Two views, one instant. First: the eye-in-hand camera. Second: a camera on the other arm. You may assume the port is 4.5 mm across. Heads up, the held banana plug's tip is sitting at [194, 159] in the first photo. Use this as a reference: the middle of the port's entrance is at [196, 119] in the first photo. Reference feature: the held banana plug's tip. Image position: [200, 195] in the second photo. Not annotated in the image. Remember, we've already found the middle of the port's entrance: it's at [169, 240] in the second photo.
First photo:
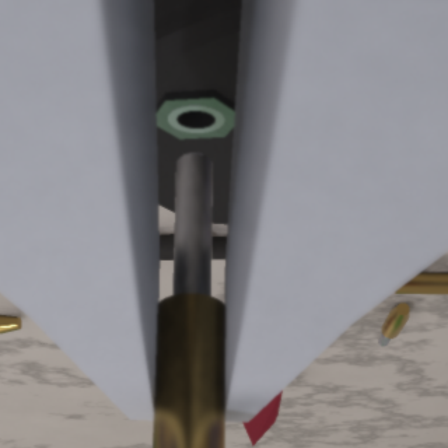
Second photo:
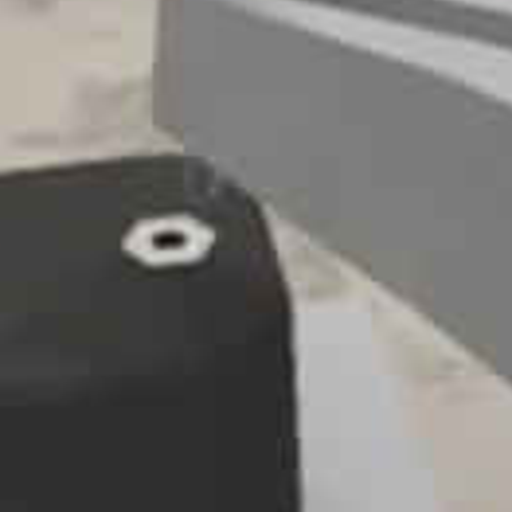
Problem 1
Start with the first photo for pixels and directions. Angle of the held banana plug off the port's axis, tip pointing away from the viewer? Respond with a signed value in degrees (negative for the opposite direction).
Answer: 9
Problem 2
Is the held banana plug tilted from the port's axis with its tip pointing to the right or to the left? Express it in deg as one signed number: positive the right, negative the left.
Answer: 0
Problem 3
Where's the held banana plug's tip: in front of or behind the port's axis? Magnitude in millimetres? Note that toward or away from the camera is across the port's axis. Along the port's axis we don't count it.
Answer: 5 mm in front
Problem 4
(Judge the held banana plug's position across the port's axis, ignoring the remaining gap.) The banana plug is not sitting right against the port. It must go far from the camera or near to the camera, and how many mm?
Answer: Far from the camera, by 5 mm.
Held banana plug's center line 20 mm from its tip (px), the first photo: [191, 326]
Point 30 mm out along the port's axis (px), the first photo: [192, 373]
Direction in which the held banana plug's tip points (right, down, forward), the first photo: [0.01, -0.94, 0.35]
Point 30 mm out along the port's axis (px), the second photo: [151, 3]
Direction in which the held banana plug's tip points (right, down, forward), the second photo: [-0.10, 0.81, 0.58]
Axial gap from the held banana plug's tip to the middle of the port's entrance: 7 mm
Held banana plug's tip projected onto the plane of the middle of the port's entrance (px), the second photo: [204, 249]
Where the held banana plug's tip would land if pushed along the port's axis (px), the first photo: [195, 100]
